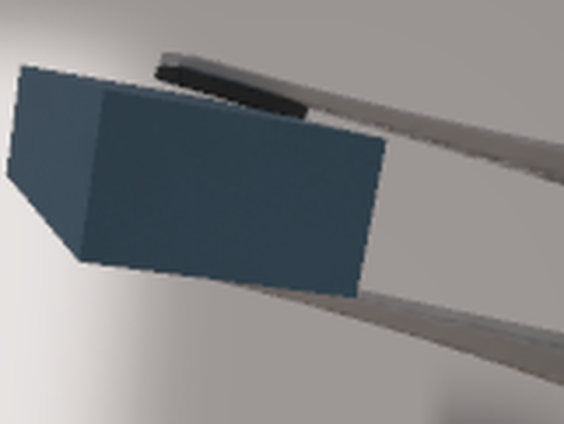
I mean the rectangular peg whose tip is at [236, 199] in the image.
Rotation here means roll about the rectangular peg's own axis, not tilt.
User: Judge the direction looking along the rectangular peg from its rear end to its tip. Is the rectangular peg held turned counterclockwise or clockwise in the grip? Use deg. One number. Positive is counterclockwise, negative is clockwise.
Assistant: -6

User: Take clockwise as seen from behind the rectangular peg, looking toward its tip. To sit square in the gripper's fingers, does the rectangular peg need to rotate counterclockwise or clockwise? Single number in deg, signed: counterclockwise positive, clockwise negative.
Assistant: +6
